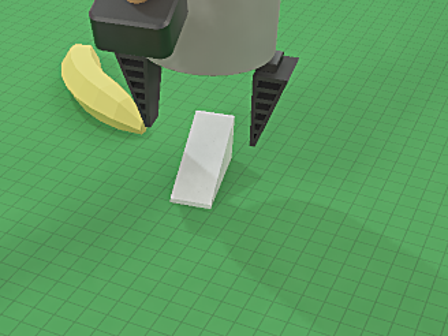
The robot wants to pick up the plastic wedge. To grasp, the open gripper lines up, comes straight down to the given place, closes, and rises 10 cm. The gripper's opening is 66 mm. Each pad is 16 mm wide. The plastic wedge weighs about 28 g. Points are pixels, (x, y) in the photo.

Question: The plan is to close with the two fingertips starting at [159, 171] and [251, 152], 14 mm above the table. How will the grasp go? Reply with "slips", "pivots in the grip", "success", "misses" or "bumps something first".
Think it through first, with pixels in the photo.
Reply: Way in: clear.
The fingers overlap it by 12 mm from their tips.
They meet a corner or a slope.
That's too steep for friction to hold.
Answer: slips
